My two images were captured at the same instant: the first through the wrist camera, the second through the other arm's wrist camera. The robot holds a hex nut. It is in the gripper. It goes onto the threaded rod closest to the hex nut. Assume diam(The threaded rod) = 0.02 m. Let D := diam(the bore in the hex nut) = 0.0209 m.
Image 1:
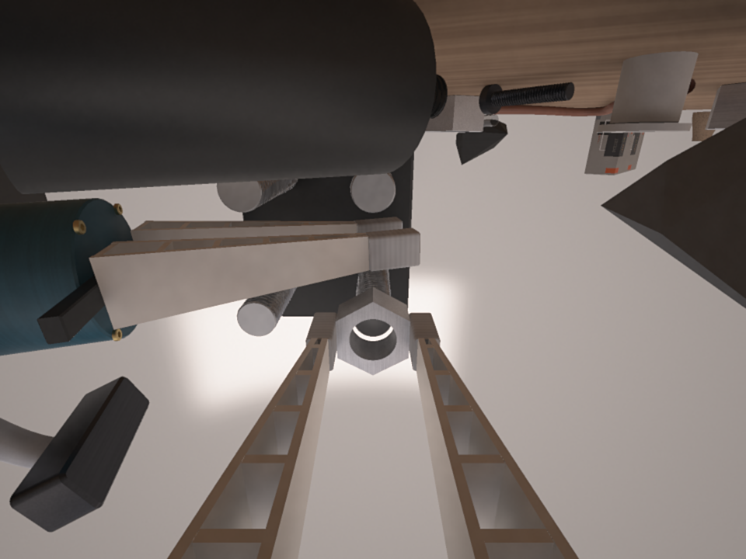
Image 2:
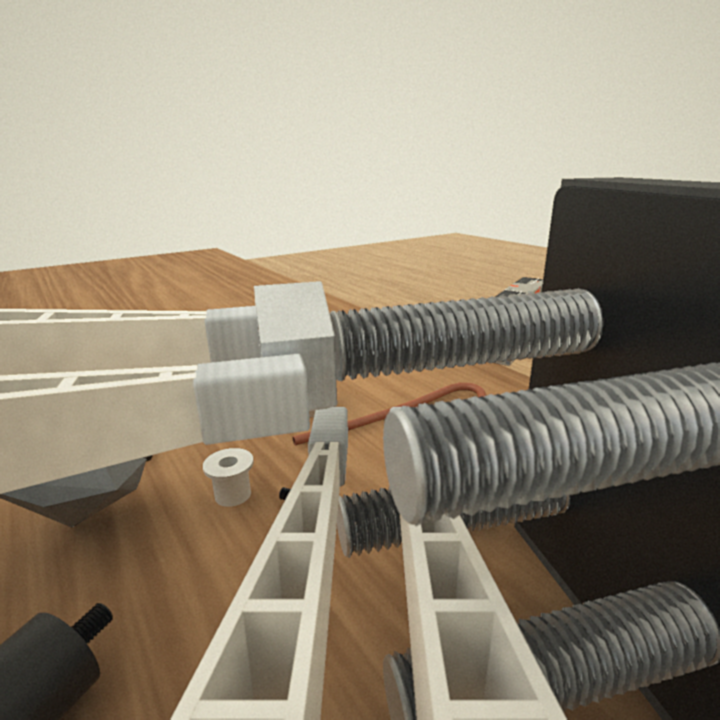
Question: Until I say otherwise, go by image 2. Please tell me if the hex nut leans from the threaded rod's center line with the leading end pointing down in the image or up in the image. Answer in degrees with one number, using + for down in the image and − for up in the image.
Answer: 0
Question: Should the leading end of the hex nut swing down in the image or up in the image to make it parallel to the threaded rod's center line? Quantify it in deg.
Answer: 0 degrees
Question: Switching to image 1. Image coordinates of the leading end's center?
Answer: [373, 322]
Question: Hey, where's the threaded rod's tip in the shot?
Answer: [373, 320]
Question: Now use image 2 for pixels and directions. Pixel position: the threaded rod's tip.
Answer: [333, 346]
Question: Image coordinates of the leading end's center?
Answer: [325, 348]
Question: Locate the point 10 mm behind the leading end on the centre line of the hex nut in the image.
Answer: [288, 352]
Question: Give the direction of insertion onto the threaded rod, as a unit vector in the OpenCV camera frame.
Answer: [0.97, -0.11, 0.23]
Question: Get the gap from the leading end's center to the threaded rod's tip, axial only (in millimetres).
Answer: 2
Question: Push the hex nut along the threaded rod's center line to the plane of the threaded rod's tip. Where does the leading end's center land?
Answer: [333, 347]
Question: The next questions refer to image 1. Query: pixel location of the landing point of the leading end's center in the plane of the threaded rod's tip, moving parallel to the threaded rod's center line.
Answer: [373, 319]
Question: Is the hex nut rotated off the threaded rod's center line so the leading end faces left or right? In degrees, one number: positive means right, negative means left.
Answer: 0
